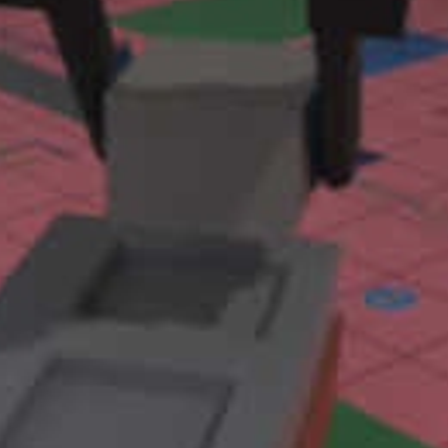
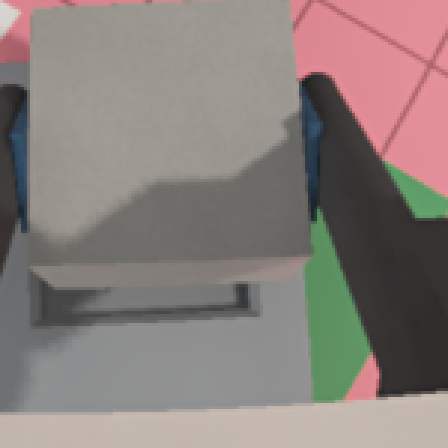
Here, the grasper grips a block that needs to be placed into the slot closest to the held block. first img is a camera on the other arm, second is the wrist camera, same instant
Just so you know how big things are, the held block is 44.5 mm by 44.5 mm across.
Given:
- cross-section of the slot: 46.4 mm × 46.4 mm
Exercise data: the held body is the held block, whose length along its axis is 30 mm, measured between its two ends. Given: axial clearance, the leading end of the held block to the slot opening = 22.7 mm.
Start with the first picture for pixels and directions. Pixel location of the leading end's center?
[217, 197]
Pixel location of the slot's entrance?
[187, 283]
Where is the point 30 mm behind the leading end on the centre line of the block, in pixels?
[223, 71]
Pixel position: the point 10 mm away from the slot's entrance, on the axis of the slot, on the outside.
[188, 246]
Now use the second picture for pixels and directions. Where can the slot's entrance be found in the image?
[140, 209]
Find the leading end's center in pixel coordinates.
[167, 172]
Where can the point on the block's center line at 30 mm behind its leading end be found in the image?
[164, 126]
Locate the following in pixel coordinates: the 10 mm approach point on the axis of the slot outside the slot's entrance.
[138, 198]
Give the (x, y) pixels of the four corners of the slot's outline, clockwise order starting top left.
[35, 116], [236, 105], [251, 307], [38, 317]
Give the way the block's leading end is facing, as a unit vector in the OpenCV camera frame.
[0.03, 0.28, 0.96]
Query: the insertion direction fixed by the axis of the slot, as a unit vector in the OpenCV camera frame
[0.03, 0.29, 0.96]
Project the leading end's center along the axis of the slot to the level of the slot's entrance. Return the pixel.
[168, 199]
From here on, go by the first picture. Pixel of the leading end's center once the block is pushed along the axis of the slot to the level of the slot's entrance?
[213, 283]
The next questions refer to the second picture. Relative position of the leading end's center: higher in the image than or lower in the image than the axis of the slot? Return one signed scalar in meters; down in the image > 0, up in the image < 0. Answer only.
-0.0022
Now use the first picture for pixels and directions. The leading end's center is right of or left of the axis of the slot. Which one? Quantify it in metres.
Right, 0.0066 m
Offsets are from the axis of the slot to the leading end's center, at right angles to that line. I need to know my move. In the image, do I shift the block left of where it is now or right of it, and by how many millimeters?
Left of it, 6.6 mm
